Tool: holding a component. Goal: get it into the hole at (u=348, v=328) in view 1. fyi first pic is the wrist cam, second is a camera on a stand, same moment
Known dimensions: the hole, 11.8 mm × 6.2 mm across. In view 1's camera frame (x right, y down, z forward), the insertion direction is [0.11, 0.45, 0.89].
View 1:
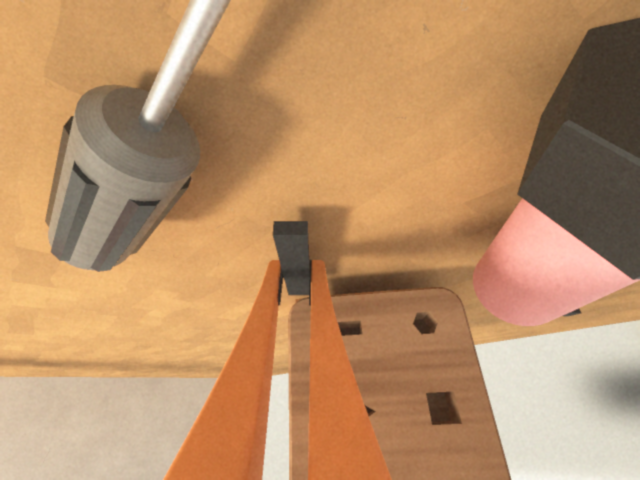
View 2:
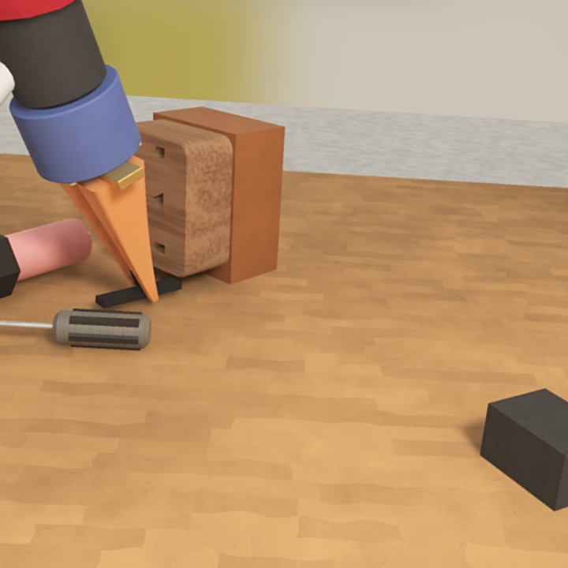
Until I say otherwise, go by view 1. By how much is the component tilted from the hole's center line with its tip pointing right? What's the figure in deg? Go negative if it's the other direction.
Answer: -6

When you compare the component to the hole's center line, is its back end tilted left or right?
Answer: right

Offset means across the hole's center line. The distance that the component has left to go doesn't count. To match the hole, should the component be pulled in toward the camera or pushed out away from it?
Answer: Pulled in

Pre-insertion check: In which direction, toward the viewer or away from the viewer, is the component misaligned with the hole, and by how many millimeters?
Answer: Away from the viewer, 23 mm

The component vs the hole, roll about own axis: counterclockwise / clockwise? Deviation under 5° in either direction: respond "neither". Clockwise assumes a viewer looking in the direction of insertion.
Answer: neither

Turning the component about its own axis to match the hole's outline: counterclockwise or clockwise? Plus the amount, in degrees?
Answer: 3° counterclockwise

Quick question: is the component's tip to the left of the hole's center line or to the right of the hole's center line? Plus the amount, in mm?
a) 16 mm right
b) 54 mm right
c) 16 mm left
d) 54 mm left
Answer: c

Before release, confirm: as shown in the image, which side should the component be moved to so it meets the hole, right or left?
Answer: Right
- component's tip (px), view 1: [299, 290]
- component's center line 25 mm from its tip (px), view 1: [296, 270]
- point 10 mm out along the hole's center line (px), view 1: [348, 323]
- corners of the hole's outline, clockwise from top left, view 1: [334, 322], [360, 320], [362, 334], [335, 336]
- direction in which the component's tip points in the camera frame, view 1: [0.00, 0.45, 0.89]
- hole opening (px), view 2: [159, 247]
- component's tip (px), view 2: [177, 283]
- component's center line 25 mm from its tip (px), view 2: [145, 290]
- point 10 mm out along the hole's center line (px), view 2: [147, 250]
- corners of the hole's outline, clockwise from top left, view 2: [153, 241], [165, 245], [164, 254], [153, 249]
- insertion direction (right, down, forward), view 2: [0.67, -0.23, 0.70]
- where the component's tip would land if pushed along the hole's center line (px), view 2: [179, 282]
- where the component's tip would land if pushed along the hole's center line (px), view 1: [300, 291]
